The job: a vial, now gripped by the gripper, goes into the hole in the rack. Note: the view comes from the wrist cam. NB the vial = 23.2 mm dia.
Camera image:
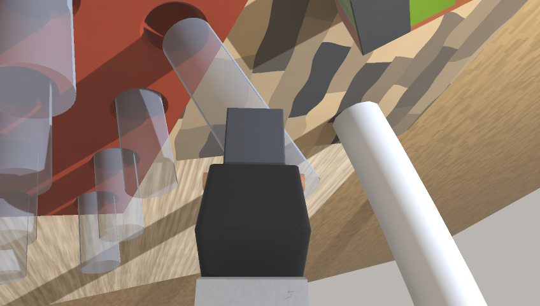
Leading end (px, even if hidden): (187, 39)
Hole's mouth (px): (175, 31)
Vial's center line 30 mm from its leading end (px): (218, 86)
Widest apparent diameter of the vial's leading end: 48 px
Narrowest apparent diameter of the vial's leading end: 36 px
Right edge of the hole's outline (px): (204, 25)
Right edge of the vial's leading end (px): (208, 31)
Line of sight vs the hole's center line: 39.7 deg
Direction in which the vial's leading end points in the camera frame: [-0.51, -0.76, 0.41]
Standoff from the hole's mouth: 2.7 mm
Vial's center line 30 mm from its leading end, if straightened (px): (200, 90)
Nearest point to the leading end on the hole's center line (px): (176, 35)
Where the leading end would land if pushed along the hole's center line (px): (186, 35)
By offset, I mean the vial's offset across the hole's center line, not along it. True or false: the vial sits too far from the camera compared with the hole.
True
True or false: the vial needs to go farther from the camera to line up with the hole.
False
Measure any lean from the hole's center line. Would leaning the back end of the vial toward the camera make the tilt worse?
No
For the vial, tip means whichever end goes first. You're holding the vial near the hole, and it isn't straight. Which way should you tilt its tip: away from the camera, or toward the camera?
away
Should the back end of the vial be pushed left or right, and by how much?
Left, 13.8°
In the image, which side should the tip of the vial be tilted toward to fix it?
Right
